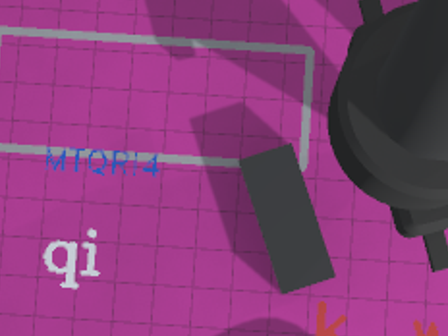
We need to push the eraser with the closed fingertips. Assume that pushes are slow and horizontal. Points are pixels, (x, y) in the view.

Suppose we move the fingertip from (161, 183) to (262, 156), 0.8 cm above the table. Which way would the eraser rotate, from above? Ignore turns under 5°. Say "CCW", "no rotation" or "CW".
CW
